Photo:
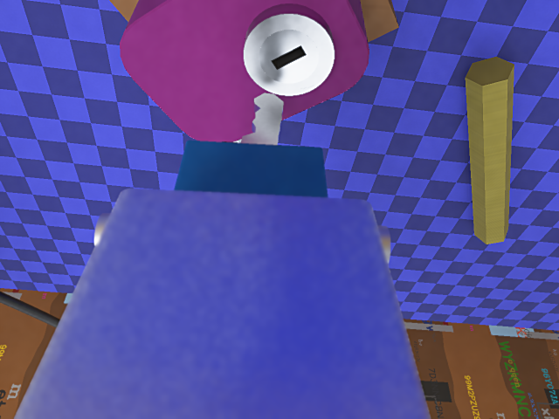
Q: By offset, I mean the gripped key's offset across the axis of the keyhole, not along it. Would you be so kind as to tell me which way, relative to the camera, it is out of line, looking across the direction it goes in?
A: Away from the camera
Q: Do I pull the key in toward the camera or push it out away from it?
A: Pull it in toward the camera, 8.7 mm.
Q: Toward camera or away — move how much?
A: 8.7 mm toward the camera.
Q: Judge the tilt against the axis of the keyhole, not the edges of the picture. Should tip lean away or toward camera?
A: toward
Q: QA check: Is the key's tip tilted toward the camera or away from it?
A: The tip is tilted 6° away from the camera.
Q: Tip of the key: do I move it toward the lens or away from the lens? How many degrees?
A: Toward the lens, 6°
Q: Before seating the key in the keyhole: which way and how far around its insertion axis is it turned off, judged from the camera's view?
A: clockwise 34°
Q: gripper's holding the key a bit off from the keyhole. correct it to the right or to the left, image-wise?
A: to the right
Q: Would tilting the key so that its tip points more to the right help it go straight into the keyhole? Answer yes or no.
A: no
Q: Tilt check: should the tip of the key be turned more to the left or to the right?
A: left
